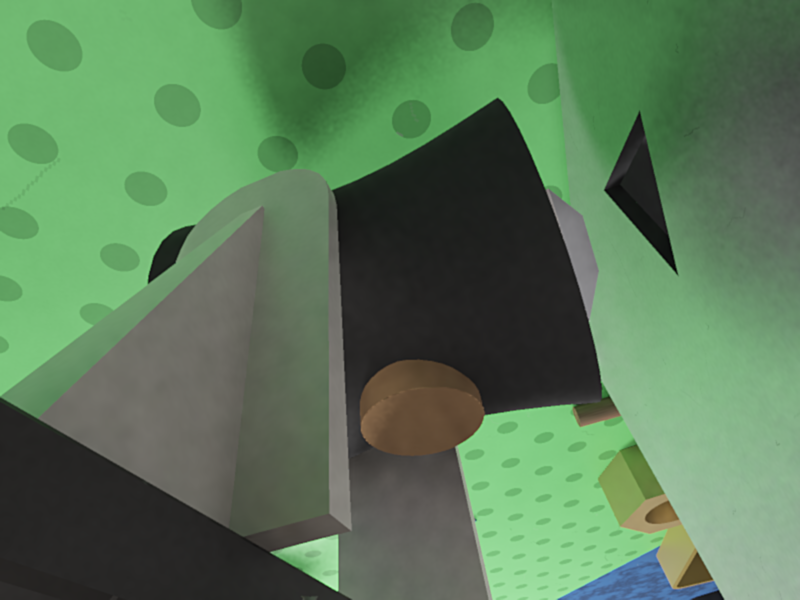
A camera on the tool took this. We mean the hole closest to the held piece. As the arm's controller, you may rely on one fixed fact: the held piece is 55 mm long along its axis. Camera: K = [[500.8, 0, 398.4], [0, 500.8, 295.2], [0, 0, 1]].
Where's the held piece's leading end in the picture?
(586, 240)

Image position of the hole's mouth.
(637, 194)

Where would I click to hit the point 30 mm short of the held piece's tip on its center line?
(392, 307)

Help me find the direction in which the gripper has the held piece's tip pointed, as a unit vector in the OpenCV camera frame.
[0.93, -0.32, -0.18]

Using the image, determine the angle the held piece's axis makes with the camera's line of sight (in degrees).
79°

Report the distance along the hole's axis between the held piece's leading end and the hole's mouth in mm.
10 mm

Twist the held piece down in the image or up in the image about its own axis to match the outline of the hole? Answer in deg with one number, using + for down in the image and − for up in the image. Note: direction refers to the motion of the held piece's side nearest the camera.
0

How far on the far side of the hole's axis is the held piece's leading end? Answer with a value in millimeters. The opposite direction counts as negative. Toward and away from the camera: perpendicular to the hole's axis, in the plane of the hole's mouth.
-4

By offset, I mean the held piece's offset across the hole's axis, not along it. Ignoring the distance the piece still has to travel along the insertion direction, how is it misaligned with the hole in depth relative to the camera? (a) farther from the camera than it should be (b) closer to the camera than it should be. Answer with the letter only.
b

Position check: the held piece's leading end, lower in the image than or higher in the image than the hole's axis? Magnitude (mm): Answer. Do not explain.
lower, 4 mm

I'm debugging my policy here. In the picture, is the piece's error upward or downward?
Downward

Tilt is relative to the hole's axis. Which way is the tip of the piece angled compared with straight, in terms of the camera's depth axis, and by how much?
Toward the camera, 5°

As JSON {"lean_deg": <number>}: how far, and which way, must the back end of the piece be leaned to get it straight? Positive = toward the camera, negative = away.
{"lean_deg": 5}
